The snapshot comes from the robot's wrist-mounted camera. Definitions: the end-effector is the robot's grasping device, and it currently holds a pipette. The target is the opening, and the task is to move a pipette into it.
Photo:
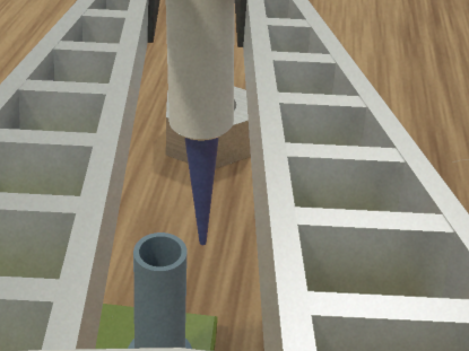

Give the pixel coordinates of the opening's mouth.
(160, 251)

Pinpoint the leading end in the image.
(202, 242)

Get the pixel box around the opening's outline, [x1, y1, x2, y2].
[139, 236, 181, 266]

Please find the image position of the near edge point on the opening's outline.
(159, 266)

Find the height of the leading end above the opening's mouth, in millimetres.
5.6 mm

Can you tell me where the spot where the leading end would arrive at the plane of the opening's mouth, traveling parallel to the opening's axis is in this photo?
(202, 262)

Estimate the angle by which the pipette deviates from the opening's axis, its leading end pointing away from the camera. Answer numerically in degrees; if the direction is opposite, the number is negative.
0

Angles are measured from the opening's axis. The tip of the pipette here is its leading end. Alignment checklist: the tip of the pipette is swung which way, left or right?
right

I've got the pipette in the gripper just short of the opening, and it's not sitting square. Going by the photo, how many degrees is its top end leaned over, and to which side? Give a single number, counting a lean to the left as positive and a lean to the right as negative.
2°

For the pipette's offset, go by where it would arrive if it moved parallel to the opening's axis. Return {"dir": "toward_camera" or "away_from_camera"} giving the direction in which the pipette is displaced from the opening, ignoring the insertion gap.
{"dir": "toward_camera"}

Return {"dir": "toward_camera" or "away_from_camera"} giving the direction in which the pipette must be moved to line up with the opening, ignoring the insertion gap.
{"dir": "away_from_camera"}

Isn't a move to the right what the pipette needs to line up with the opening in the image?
No
